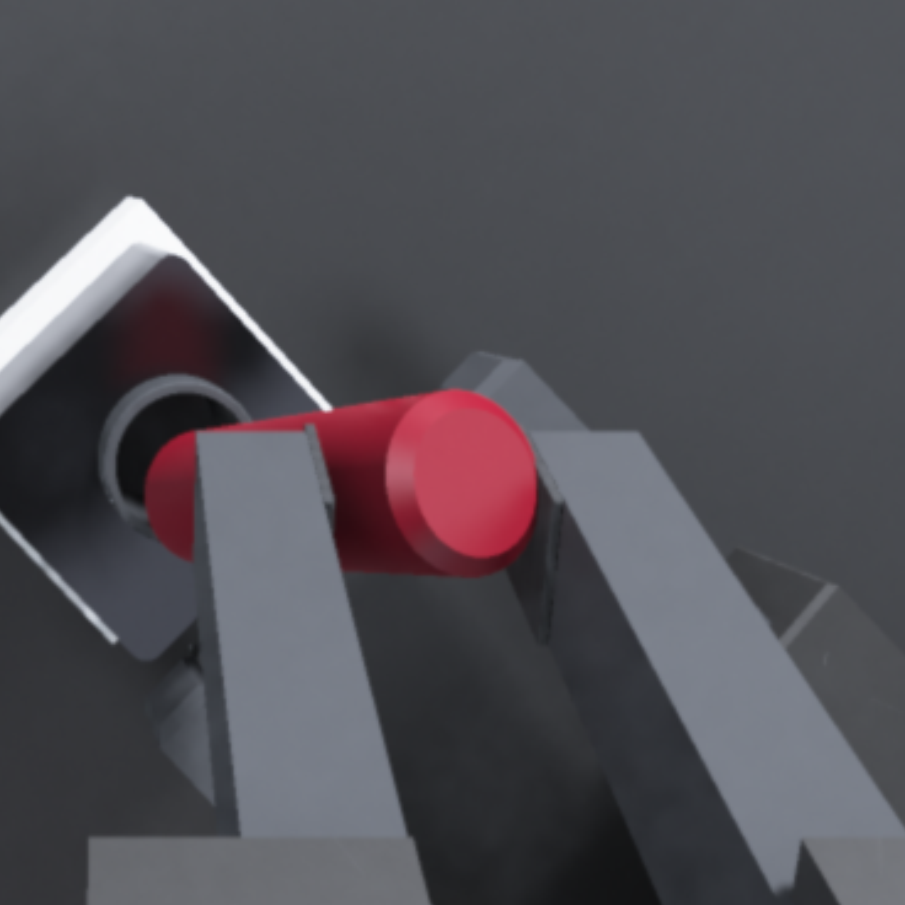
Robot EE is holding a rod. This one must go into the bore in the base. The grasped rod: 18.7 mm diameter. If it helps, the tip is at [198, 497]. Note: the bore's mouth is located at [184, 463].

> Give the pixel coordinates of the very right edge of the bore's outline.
[252, 460]
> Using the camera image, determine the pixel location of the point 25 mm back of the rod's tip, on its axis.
[273, 492]
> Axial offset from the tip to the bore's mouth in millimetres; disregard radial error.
4.1 mm
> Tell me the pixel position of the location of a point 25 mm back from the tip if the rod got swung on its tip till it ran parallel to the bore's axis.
[242, 544]
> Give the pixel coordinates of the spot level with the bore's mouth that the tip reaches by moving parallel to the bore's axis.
[192, 490]
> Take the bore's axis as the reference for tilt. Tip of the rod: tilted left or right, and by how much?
Left by 11°
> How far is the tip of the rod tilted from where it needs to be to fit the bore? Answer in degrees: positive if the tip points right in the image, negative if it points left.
-11°
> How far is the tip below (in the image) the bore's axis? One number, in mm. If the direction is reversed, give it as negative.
4.0
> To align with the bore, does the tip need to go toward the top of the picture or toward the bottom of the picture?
Up
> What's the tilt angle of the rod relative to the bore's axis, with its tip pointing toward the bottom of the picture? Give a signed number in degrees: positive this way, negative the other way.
14
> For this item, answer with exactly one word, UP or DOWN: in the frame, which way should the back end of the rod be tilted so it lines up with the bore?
DOWN
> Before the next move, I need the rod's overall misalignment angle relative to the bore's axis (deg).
18
